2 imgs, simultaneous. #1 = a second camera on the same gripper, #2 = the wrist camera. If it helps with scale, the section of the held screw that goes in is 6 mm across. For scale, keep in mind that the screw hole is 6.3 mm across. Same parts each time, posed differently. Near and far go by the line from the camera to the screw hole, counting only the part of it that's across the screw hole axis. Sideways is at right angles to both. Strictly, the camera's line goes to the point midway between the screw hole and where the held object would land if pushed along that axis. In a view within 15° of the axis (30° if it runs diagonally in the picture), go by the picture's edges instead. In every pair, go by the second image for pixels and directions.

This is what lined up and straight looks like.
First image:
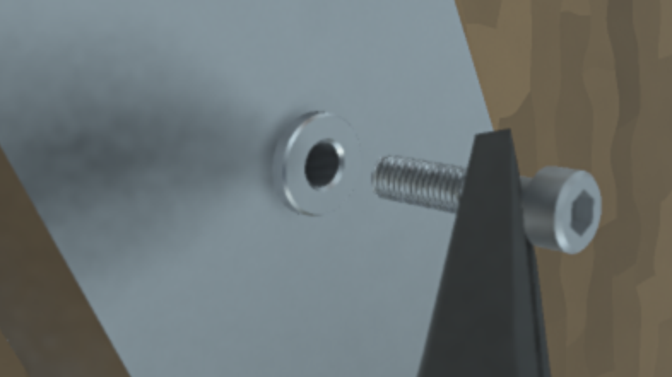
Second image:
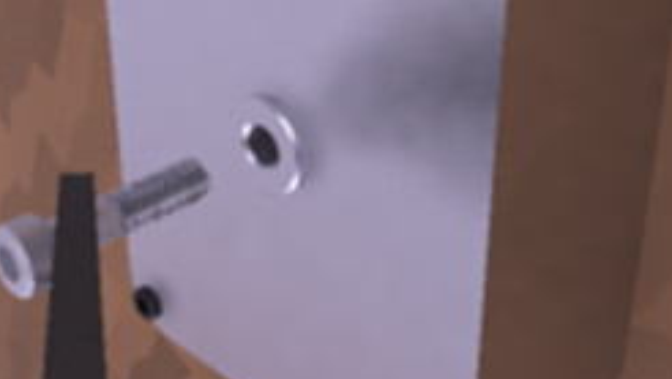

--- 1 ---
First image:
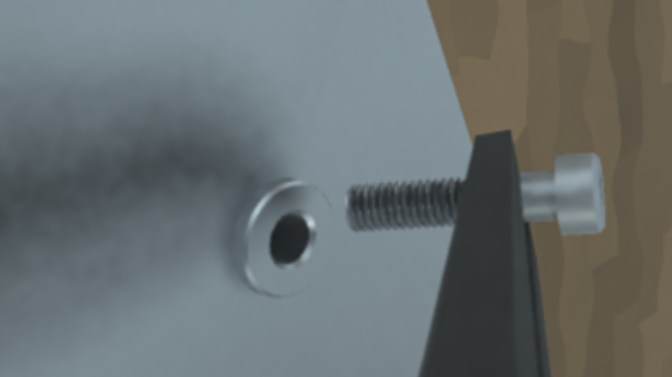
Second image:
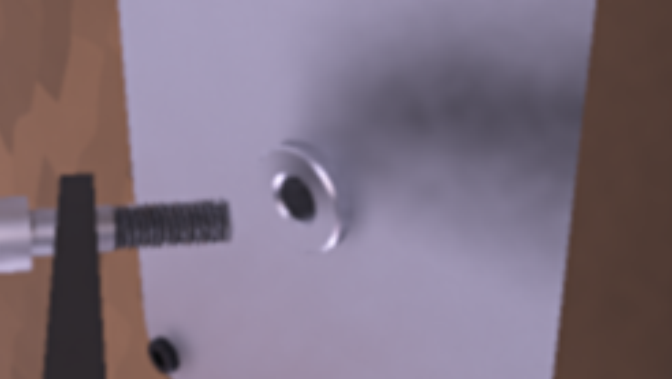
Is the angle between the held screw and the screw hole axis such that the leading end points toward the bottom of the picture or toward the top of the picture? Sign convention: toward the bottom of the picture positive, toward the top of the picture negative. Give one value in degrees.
22

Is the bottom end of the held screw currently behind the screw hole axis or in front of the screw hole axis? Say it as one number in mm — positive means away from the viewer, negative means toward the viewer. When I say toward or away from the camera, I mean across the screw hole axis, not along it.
5.5

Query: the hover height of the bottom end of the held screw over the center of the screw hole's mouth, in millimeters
6.7 mm

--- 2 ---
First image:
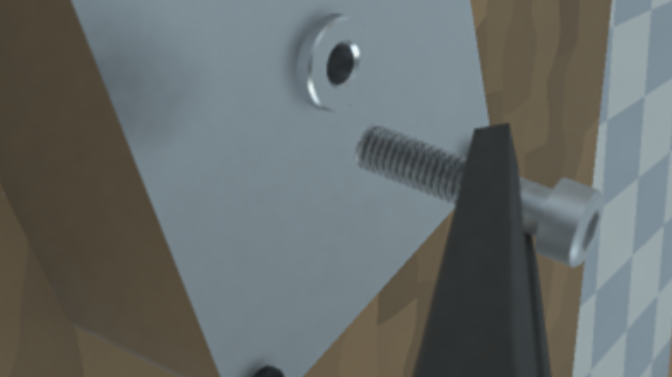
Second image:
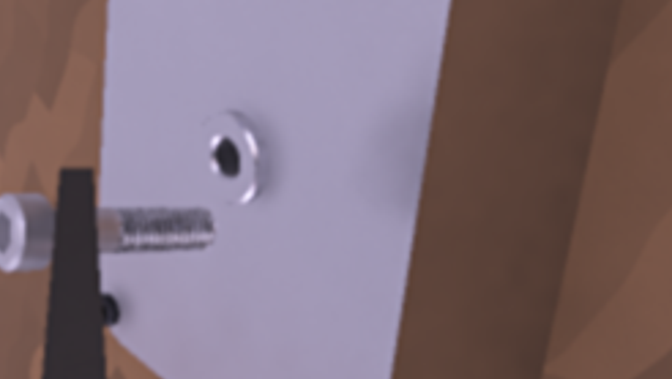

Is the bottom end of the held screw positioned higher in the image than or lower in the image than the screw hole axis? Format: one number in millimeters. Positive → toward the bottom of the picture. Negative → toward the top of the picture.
8.9

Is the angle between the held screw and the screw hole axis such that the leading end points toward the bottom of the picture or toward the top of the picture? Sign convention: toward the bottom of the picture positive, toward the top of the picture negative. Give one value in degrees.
11

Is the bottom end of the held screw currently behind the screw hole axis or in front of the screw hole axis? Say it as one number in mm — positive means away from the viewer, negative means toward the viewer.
-13.4

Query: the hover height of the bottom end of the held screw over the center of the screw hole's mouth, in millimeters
17.1 mm

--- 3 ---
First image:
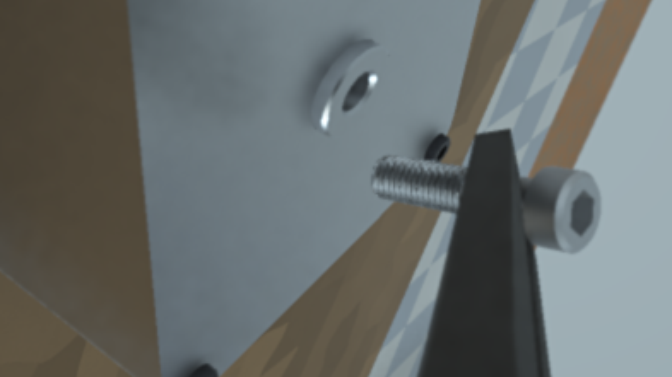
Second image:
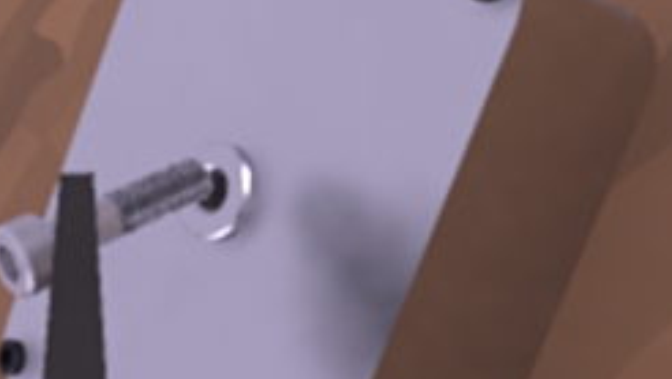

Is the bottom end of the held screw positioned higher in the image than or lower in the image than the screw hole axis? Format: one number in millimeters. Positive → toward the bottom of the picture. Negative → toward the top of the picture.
-1.4

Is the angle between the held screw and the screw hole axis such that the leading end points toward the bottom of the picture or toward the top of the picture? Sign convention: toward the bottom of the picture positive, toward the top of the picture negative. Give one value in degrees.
-30

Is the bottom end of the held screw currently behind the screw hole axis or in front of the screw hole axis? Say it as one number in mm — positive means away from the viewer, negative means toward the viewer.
-7.6

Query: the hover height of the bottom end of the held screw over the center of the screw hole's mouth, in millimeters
10.4 mm

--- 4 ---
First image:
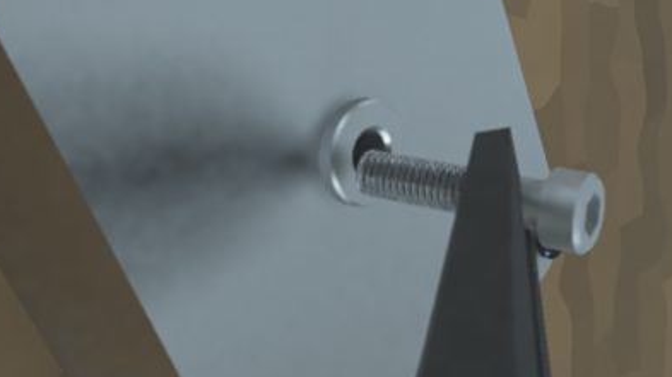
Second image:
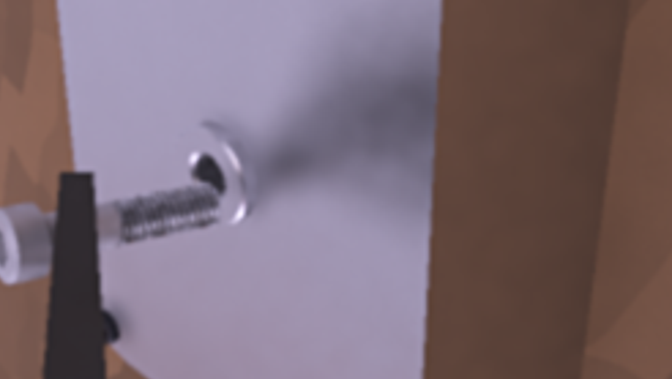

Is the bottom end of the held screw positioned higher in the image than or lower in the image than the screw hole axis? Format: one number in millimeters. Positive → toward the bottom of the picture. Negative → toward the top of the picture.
3.4

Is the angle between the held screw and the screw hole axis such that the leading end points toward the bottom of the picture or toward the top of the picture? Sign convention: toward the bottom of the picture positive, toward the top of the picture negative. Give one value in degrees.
12

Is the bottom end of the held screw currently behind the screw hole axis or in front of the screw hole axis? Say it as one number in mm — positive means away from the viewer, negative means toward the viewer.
-3.2

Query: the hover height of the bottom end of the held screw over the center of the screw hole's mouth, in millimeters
3.8 mm
